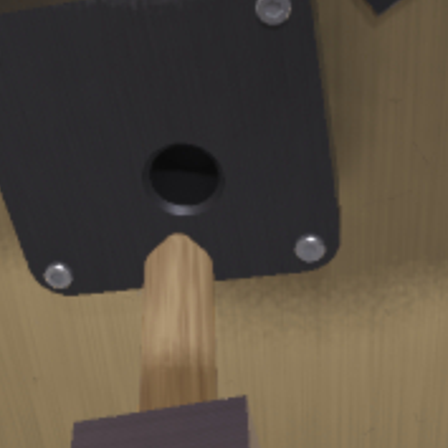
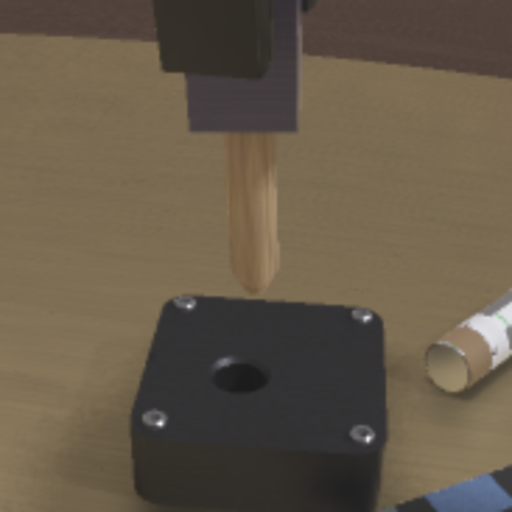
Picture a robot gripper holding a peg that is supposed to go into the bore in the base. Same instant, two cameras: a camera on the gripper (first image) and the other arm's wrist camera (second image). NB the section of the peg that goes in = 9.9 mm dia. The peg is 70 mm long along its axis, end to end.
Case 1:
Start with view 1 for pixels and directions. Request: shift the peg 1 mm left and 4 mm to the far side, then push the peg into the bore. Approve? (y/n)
No. Tilt the peg's back end 6.3 degrees left, pivoting on its tip. Then make that move, and guide it straight in.
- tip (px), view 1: [178, 244]
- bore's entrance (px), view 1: [183, 180]
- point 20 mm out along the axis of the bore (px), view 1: [169, 248]
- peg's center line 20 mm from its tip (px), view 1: [178, 335]
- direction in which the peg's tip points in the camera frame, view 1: [0.00, -0.66, 0.75]
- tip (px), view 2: [255, 290]
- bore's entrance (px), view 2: [239, 374]
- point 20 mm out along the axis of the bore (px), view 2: [241, 298]
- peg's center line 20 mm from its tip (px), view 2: [251, 209]
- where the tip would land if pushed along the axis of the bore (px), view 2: [252, 381]
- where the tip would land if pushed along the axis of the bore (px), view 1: [193, 162]
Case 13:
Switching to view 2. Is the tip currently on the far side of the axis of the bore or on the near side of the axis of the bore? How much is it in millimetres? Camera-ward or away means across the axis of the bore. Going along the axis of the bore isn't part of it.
3 mm to the near side
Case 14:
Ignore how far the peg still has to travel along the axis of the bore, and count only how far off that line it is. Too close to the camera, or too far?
Too close.
